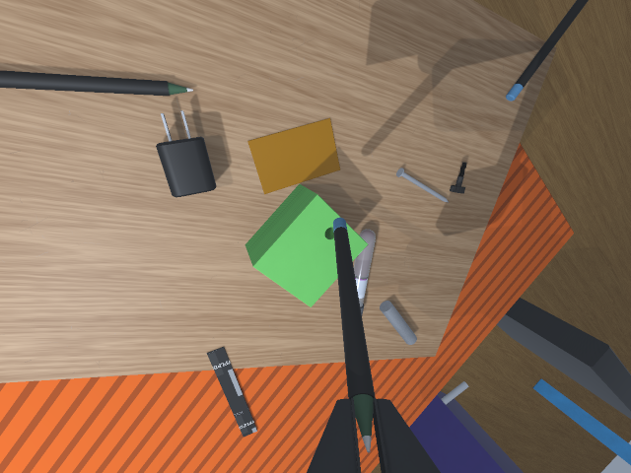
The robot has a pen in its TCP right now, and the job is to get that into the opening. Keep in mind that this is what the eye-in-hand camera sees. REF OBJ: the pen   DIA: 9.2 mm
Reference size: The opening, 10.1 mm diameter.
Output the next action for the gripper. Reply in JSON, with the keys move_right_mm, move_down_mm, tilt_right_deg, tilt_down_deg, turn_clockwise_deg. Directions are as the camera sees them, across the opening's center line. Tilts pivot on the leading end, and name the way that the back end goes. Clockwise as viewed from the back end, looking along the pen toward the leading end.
{"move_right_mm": 2.2, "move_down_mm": 15.0, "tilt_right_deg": 20, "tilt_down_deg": -11, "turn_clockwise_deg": 0}

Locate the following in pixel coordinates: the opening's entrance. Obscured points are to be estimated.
(331, 233)

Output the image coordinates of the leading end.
(339, 222)

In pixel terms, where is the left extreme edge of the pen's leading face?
(334, 222)

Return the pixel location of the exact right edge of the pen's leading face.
(344, 222)

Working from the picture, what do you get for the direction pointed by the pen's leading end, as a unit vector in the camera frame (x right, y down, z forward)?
[0.01, -0.53, 0.85]

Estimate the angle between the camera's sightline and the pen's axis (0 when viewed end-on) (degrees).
28.4

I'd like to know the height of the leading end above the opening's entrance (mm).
20

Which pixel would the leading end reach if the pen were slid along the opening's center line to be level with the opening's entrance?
(328, 215)
